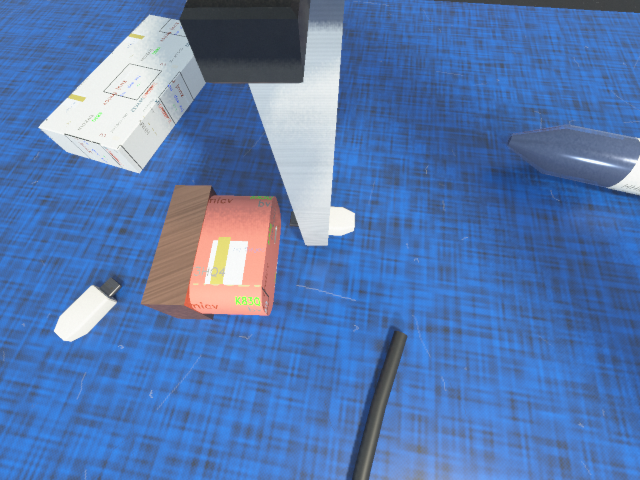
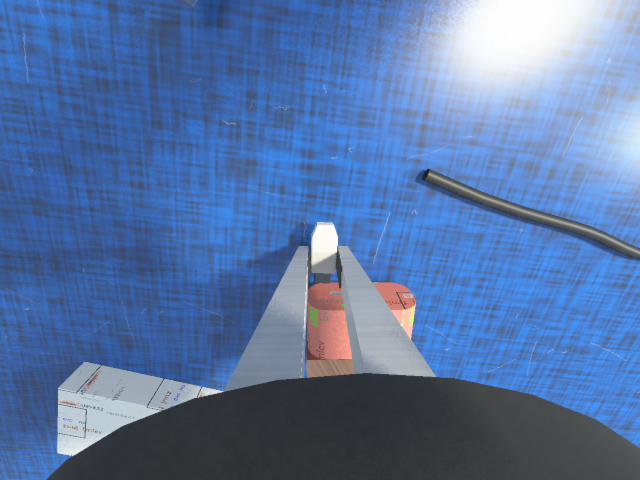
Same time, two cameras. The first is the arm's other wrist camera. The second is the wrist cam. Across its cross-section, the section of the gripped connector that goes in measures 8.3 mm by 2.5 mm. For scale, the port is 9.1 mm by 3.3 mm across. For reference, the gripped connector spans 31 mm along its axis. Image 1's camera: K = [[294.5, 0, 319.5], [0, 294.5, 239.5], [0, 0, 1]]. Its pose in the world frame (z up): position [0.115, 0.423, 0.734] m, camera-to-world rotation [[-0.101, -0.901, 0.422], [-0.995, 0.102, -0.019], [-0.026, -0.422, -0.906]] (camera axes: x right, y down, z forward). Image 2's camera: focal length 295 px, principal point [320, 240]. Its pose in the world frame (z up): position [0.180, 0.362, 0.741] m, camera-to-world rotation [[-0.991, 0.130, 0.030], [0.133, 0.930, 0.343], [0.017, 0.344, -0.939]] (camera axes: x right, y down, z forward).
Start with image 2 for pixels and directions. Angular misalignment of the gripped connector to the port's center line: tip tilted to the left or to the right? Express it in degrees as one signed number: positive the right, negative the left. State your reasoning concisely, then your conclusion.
Tip at [322, 282]
30 mm back along its center line: [324, 226]
If it were straight, that would be at [322, 226]
The difference has a component of 2.4 px to the right
At about 2.11 px/mm, that's 2.4 / 2.11 = 1.1 mm
Its back end leans asin(1.1 / 30) = 2° that way, so its tip points to the left
Answer: -2

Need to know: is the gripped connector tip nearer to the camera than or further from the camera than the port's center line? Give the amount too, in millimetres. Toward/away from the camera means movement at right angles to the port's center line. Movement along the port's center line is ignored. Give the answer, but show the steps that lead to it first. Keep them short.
Image 2: tip at [322, 282], port at [338, 293]
Image 1: tip at [290, 218], port at [275, 234]
Let g be the gap along the axis, d the offset away from image 2's camera, and s the offset to the right in image 2
s ≈ -8.6 mm
In image 2 it looks 5.1 mm out along the axis: 0.86 g + 0.5 d + 0.02 s = 5.1
In image 1 it looks -7.9 mm across the axis (down is positive): 0.49 d + 0.87 s = -7.9
Solving: g = 6.6 mm, d = -0.9 mm
Answer: 0.9 mm nearer

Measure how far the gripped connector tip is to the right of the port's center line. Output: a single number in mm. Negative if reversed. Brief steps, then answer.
Tip at [322, 282], port at [338, 293]
Gap along the axis ≈ 6.7 mm
Pushed straight in, it lands at [322, 293]
Its miss has a component of 16.5 px to the left
Scale that way ≈ 1.93 px/mm
Offset = 16.5 / 1.93 = 8.5 mm
Answer: -8.5

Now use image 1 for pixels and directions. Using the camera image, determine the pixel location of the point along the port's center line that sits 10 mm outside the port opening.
[296, 235]

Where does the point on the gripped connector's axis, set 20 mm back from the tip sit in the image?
[331, 220]

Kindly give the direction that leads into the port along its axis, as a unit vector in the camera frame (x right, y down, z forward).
[-1.00, -0.02, 0.04]

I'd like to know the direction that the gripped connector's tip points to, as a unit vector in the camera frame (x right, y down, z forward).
[-1.00, -0.06, 0.05]

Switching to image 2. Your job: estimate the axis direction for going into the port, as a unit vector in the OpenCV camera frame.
[0.00, 0.94, 0.34]

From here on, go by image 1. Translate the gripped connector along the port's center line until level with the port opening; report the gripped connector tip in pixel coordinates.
[277, 218]
